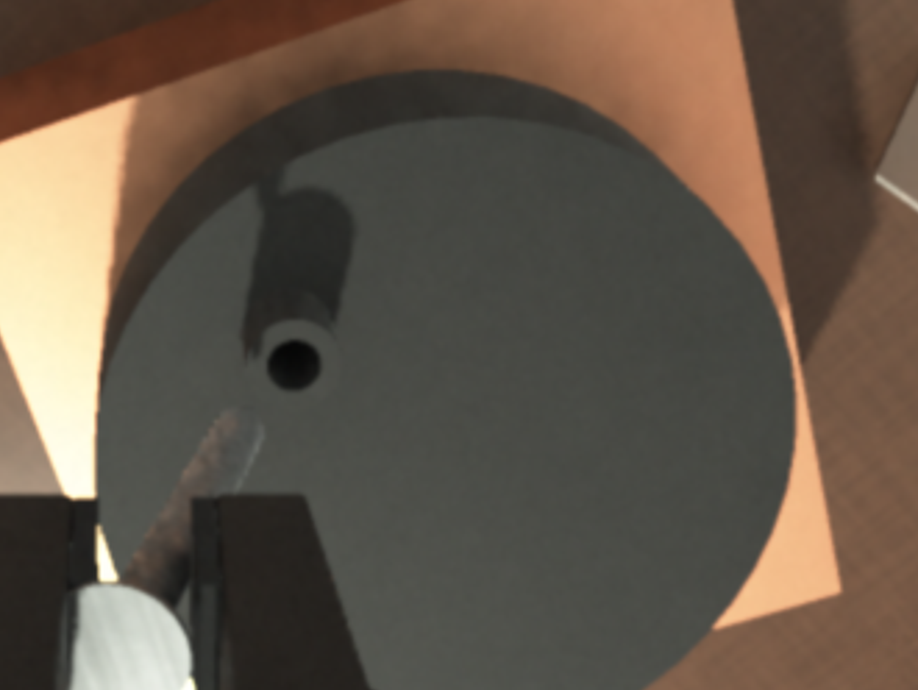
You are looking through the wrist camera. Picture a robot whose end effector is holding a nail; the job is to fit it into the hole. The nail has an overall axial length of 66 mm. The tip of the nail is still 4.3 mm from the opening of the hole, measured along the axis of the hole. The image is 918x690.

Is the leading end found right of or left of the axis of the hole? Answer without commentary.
left
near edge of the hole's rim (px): (289, 340)
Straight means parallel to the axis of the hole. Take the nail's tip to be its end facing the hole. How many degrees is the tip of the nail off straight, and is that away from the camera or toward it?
7°, away from the camera
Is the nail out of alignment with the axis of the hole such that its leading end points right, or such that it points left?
right
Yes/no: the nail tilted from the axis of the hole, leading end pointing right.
yes
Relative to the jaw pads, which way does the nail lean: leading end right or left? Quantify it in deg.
right, 12°
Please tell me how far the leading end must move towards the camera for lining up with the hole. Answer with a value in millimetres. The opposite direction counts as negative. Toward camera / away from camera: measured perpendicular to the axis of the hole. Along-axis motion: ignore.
2.5
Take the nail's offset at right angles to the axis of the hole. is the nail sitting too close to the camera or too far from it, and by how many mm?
too far from the camera, 2.5 mm
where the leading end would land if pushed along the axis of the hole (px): (248, 395)
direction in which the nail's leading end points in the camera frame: [0.22, -0.38, 0.90]
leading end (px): (250, 409)
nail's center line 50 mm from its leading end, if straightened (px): (281, 630)
